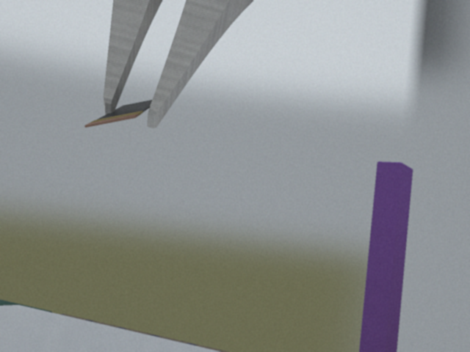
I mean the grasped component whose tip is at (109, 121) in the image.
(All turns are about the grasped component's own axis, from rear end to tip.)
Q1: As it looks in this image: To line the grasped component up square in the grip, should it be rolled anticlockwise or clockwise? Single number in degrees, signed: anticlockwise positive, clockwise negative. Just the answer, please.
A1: -26
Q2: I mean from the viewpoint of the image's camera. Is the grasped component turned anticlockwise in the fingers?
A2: yes
